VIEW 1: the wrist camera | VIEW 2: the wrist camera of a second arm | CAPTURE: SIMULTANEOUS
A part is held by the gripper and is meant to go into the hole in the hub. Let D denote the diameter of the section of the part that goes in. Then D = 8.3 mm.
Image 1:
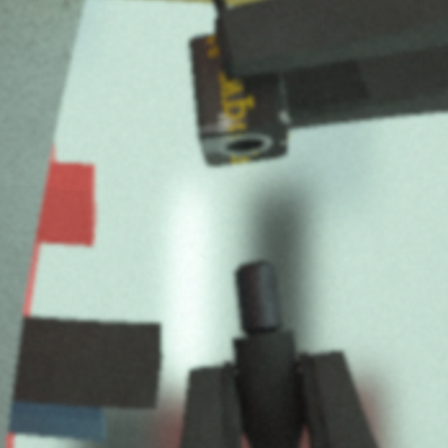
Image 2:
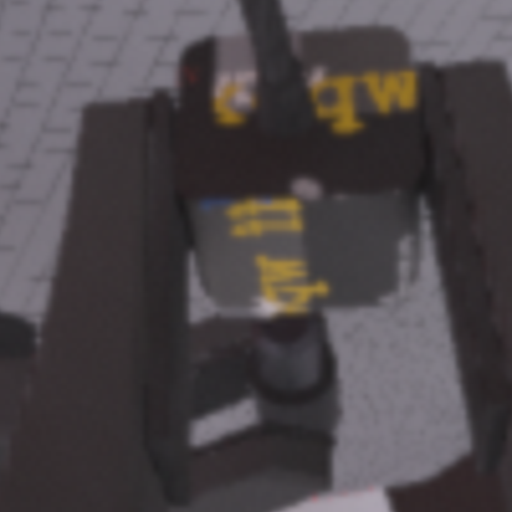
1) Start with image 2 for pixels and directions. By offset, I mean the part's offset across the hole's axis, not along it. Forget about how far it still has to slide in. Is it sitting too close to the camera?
No

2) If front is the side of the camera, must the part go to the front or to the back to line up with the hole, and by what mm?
To the front, 1.7 mm.

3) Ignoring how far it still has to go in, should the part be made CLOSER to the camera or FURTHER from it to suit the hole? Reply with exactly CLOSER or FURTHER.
CLOSER

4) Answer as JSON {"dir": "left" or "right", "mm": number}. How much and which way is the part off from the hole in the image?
{"dir": "left", "mm": 3.2}

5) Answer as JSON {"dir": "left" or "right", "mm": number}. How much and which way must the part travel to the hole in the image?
{"dir": "right", "mm": 3.2}

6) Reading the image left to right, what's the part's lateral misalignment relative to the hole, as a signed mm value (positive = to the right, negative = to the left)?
-3.2 mm
